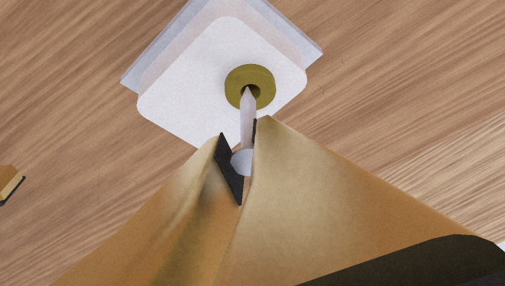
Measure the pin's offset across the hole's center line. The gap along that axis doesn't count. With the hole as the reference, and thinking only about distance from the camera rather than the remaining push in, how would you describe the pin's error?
Closer to the camera than the target
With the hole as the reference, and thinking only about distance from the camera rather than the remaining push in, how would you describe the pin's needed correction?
Further from the camera
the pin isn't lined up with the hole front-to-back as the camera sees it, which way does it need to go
back, away from the camera
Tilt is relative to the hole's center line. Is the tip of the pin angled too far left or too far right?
Too far right
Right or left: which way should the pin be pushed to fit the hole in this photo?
It should be pushed to the right.
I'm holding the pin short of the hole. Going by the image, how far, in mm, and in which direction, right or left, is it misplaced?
1 mm, left
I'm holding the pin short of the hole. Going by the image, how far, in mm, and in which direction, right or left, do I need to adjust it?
1 mm, right
